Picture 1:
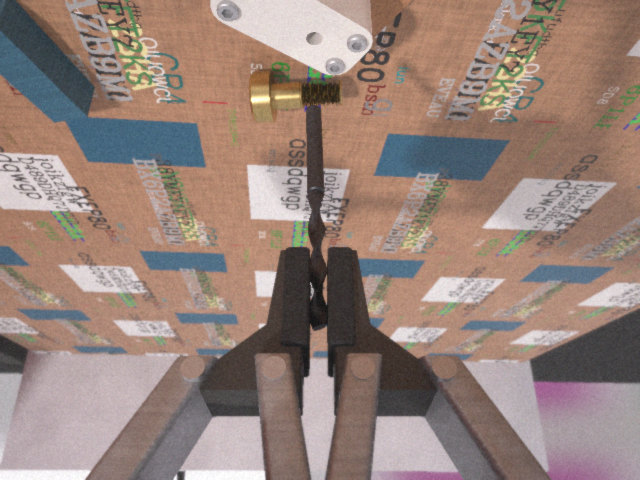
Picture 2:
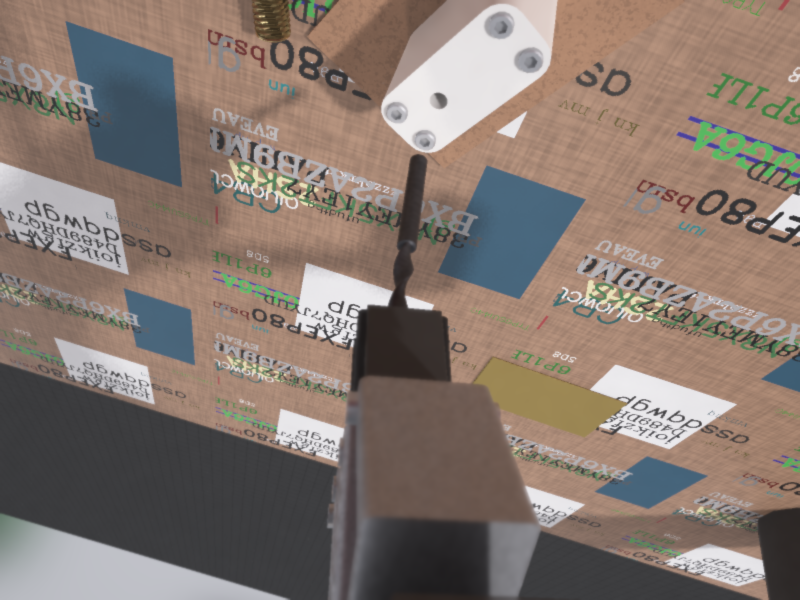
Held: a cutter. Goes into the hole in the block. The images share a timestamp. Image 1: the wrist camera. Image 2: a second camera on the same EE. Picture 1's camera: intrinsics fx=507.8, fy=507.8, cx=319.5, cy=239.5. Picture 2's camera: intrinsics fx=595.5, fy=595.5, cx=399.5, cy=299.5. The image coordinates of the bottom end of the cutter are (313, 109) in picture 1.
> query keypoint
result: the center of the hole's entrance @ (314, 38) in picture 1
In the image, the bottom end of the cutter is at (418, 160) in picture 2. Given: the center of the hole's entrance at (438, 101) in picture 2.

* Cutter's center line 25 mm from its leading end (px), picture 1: (315, 176)
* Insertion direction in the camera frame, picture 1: [0.00, -0.90, 0.43]
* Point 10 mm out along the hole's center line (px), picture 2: (432, 120)
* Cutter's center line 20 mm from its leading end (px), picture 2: (411, 215)
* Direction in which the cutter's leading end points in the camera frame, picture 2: [0.11, -0.79, 0.60]
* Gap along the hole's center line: 28.0 mm
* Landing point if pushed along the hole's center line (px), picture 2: (437, 100)
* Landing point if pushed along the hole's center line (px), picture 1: (314, 39)
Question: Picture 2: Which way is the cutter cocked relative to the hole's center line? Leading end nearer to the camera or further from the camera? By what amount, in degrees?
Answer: 1° nearer
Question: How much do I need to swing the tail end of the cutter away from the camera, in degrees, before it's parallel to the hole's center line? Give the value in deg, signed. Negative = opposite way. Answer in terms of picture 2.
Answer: -1
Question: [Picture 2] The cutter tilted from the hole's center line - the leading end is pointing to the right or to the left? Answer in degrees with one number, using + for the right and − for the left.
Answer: -6
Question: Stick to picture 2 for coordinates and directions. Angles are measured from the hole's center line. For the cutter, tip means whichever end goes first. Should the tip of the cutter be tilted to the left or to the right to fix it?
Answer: The tip should be tilted to the right.
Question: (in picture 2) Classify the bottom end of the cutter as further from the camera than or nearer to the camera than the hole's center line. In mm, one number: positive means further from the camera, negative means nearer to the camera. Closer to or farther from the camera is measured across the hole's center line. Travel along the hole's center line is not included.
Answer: -0.1
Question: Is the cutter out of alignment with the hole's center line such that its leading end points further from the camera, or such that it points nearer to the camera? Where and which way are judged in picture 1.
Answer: Further
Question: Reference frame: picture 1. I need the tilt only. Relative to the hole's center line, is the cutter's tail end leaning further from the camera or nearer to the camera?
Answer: Nearer
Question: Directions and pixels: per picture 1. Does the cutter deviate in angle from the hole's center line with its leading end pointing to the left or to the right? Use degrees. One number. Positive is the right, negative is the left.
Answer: -1
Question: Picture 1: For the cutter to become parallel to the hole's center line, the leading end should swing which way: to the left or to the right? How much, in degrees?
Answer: 1° right
